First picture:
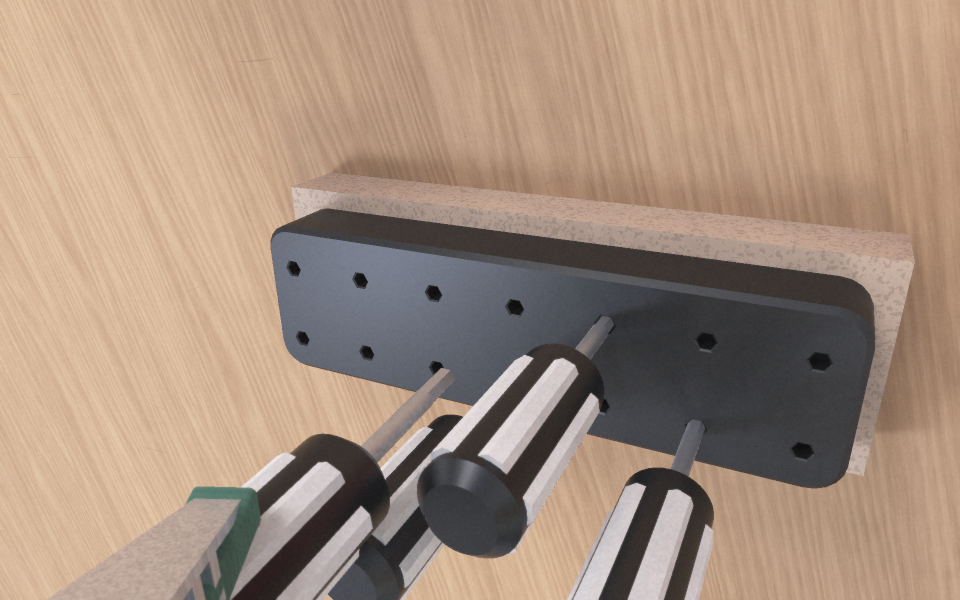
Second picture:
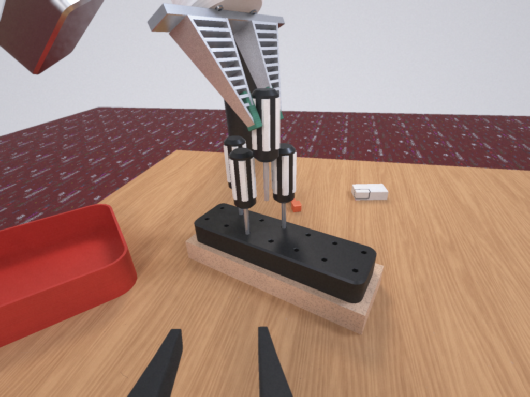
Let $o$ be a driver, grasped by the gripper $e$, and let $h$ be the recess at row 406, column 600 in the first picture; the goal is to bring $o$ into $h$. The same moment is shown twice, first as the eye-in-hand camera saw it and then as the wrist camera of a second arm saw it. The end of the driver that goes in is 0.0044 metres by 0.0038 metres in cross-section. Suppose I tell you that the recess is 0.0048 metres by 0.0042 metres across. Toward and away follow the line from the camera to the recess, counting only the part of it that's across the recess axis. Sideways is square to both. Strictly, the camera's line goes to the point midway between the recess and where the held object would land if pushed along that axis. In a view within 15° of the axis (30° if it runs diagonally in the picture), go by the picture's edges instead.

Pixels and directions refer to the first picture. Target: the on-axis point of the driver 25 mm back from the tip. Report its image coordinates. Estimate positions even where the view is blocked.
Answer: (384, 439)

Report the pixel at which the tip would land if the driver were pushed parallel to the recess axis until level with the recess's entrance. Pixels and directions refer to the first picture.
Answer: (521, 304)

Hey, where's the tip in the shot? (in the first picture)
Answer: (446, 375)

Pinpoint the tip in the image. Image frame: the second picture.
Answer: (266, 200)

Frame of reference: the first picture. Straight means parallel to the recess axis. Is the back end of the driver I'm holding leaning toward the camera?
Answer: No.

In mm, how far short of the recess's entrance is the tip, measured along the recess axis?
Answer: 42 mm

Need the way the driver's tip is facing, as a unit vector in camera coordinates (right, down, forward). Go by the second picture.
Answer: [0.02, 0.89, 0.46]

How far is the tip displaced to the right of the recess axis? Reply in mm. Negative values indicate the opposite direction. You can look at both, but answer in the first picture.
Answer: -33

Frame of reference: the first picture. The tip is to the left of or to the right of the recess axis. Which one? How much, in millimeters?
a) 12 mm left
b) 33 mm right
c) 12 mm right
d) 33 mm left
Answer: d

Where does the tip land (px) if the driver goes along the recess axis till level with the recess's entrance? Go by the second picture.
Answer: (268, 241)

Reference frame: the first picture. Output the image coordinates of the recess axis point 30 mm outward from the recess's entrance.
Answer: (562, 468)

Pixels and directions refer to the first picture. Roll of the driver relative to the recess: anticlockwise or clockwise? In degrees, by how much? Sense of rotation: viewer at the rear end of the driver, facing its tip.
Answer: Clockwise, 3°

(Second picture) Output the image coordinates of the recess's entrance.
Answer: (261, 220)

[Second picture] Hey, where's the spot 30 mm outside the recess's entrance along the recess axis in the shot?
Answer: (260, 193)

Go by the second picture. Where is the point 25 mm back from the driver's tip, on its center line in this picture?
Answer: (266, 172)

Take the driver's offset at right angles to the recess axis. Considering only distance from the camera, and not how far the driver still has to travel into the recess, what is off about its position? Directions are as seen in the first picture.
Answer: It is too close to the camera

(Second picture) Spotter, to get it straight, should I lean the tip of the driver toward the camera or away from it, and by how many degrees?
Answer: Away from the camera, 2°

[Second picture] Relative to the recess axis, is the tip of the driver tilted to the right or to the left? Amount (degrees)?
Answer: Left, 1°

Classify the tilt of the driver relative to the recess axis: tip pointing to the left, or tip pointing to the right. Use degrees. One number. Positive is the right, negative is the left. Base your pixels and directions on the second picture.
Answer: -1
